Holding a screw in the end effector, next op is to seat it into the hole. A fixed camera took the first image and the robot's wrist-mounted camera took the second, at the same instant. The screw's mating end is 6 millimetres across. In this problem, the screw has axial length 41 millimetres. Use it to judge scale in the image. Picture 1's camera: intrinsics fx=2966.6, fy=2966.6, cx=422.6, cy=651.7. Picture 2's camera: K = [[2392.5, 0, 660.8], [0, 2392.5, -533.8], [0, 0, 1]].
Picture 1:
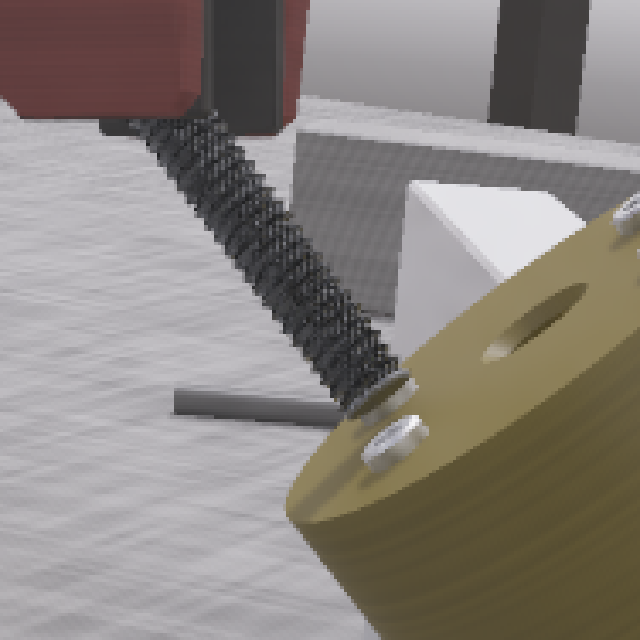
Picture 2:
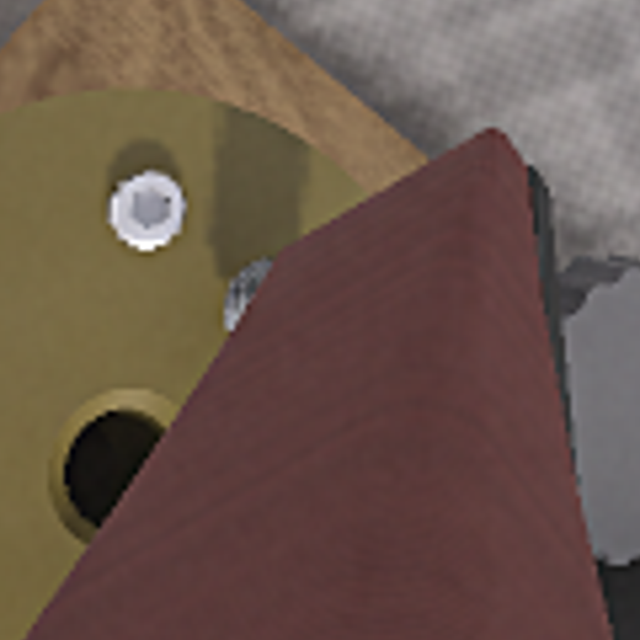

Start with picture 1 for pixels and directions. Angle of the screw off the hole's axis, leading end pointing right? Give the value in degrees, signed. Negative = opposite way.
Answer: 0
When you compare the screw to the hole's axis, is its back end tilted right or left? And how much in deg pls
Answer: 0 degrees
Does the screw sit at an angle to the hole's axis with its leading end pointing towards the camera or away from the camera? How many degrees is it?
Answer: towards, 20 degrees
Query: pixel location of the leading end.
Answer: (380, 397)
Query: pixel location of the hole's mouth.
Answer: (534, 322)
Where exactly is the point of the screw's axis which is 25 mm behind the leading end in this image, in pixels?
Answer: (179, 126)
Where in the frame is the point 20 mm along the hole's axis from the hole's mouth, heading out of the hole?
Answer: (370, 96)
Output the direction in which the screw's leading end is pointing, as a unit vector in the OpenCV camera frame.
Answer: [0.59, 0.80, -0.08]
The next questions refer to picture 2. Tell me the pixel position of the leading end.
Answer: (263, 305)
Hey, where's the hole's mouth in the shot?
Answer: (124, 468)
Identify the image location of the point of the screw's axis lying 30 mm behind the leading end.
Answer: (525, 379)
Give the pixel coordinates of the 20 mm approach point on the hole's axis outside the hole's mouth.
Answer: (185, 466)
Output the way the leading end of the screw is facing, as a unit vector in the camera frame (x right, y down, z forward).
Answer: [-0.61, 0.14, 0.78]
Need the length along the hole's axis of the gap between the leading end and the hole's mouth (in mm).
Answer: 2.1 mm
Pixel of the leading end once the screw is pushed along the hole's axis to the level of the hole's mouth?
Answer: (255, 307)
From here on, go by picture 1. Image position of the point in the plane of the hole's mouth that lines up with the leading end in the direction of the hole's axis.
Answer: (397, 420)
